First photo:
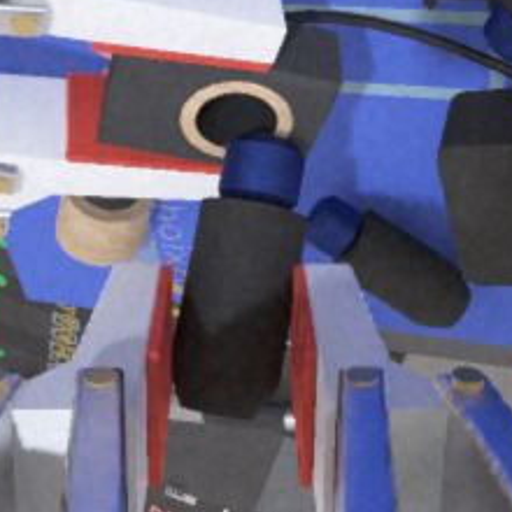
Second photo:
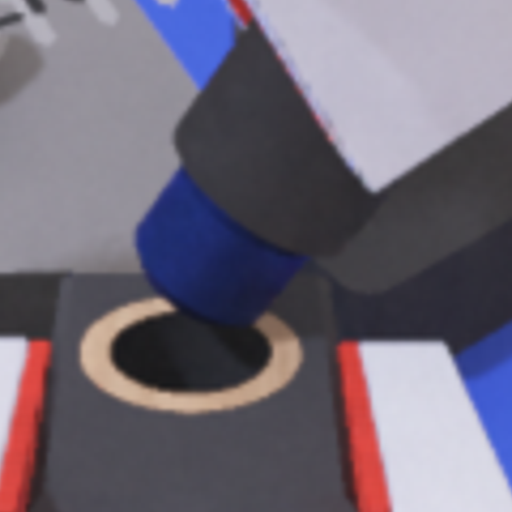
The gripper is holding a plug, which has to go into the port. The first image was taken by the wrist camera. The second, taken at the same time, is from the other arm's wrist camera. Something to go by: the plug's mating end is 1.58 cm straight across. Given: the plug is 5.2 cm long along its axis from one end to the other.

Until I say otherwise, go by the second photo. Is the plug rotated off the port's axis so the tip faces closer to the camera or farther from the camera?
farther
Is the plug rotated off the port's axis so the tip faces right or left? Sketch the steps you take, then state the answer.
Tip at (187, 287)
20 mm back along its center line: (295, 140)
If it were straight, that would be at (189, 107)
The difference has a component of 106.6 px right
At about 10.21 px/mm, that's 106.6 / 10.21 = 10.4 mm
Its back end leans asin(10.4 / 20) = 31° that way, so its tip points left
Answer: left
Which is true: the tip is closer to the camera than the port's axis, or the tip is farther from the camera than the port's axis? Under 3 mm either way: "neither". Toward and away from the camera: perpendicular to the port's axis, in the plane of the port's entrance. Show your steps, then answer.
The second photo: tip at (187, 287), port at (190, 350)
The first photo: tip at (268, 140), port at (236, 121)
Let g be the gap along the axis, d the offset away from the second photo's camera, and s the offset to the right in the second photo
s ≈ -0.4 mm
In the second photo it looks 6.4 mm out along the axis: 0.86 g + 0.51 d = 6.4
In the first photo it looks 6.3 mm across the axis (right is positive): 0.97 d - 0.25 s = 6.3
Solving: g = 3.7 mm, d = 6.4 mm
Answer: farther
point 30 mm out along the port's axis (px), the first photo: (235, 246)
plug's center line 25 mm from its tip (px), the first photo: (244, 267)
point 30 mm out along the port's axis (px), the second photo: (193, 71)
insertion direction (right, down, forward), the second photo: [-0.02, 0.92, 0.38]
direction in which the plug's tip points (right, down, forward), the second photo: [-0.54, 0.76, 0.35]
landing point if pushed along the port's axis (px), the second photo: (187, 318)
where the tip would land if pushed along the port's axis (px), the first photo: (268, 126)
